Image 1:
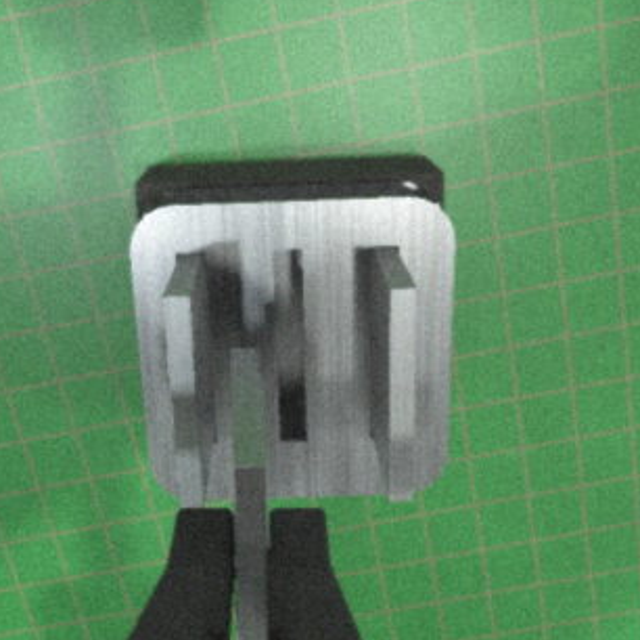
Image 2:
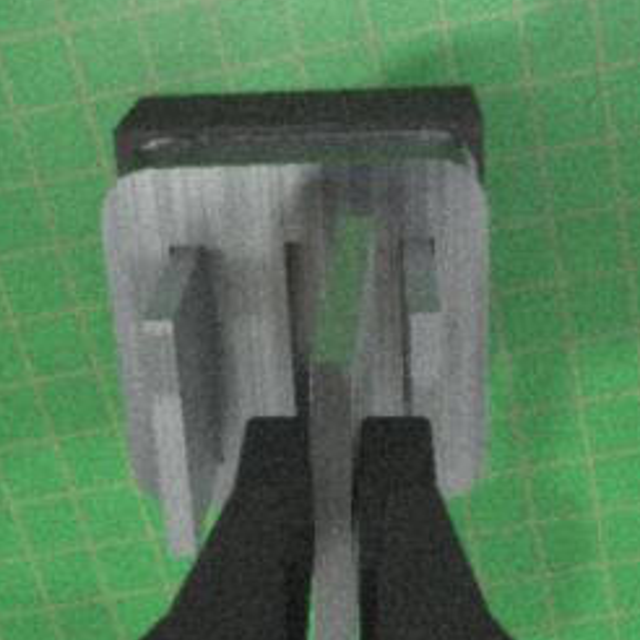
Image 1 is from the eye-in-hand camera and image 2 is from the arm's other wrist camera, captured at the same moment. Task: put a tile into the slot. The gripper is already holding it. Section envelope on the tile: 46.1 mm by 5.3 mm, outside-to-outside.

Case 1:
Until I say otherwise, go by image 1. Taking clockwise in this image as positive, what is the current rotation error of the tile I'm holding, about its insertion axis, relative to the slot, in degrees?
+2°

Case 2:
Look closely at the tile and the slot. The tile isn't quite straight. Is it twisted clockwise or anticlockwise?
clockwise

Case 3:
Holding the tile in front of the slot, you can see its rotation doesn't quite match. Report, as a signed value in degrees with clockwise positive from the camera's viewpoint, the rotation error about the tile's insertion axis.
+2 degrees

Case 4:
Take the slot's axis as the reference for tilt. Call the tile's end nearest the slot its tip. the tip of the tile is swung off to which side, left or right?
left

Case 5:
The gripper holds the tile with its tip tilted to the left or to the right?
The tip is tilted to the left.

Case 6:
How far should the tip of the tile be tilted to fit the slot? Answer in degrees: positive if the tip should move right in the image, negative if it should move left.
+3°

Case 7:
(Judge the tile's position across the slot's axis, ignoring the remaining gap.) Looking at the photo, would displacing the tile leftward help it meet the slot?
No

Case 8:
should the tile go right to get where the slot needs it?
yes

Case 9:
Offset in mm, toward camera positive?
-14.4 mm
